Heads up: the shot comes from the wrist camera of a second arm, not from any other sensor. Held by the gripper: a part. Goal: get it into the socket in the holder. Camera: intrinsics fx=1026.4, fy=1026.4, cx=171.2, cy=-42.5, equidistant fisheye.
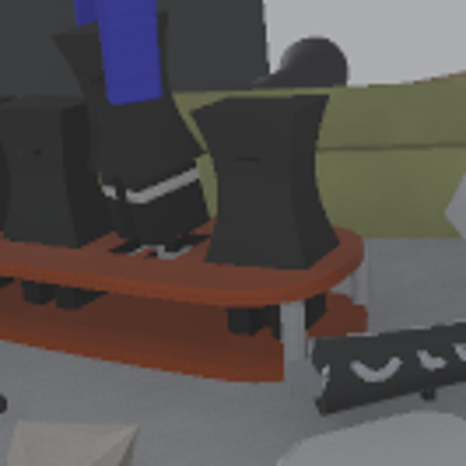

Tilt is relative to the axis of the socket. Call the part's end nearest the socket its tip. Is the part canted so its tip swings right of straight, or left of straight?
Right
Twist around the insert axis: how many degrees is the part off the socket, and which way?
25°, clockwise
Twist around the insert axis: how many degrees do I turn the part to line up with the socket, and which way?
25°, counterclockwise
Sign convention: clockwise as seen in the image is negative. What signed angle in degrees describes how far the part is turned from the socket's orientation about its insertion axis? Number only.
-25
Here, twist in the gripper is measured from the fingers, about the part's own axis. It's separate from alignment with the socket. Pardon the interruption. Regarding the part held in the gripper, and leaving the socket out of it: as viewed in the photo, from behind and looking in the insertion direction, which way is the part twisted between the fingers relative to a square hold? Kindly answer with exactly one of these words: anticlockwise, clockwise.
anticlockwise
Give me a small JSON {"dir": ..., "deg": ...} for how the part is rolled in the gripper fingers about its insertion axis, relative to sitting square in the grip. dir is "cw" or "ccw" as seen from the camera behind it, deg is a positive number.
{"dir": "ccw", "deg": 20}
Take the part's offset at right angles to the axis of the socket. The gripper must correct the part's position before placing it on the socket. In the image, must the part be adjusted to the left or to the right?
To the left
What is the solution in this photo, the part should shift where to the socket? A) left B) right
A
